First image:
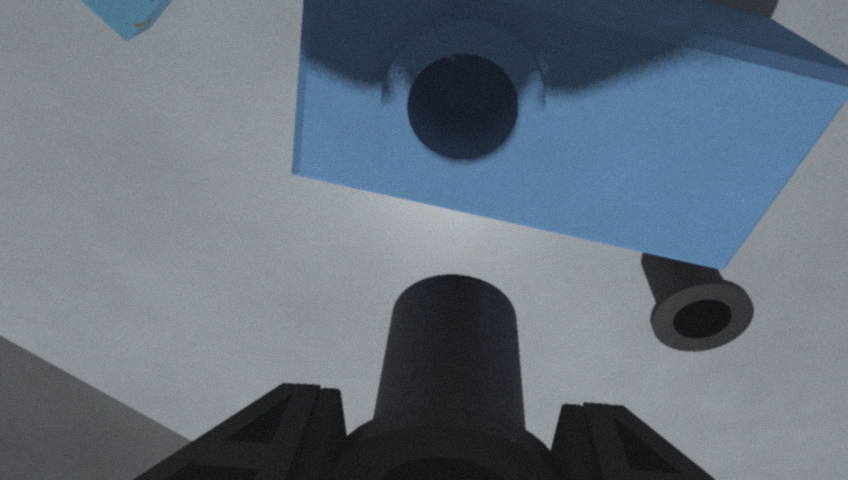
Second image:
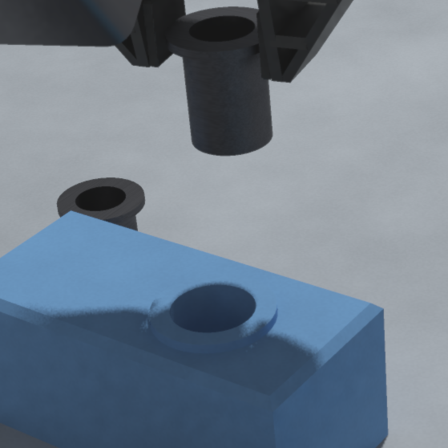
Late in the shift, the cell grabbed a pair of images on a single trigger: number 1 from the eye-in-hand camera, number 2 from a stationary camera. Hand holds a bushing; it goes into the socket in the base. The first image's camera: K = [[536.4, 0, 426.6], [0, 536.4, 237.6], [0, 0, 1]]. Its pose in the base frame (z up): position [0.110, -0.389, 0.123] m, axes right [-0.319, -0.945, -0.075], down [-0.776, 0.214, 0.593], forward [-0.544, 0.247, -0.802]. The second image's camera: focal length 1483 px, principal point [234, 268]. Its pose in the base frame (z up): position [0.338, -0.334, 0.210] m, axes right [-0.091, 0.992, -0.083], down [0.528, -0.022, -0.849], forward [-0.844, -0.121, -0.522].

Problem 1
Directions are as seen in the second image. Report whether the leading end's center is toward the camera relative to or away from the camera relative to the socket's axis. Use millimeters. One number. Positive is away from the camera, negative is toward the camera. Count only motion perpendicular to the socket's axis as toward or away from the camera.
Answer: 15.5
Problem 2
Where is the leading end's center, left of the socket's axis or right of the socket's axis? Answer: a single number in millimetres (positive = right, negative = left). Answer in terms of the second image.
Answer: 7.7
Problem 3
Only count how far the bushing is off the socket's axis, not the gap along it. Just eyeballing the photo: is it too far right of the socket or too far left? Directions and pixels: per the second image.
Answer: It's too far right.
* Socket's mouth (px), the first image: [462, 109]
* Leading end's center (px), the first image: [453, 321]
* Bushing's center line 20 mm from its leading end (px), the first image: [447, 454]
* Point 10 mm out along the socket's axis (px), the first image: [460, 136]
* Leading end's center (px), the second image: [232, 137]
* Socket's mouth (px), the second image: [212, 308]
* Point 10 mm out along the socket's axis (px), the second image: [208, 268]
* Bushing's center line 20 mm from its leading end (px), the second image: [223, 48]
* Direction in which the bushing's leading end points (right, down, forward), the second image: [0.08, 0.85, 0.52]
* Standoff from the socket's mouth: 32.0 mm
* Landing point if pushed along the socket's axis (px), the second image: [244, 266]
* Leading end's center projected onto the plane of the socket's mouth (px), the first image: [459, 198]
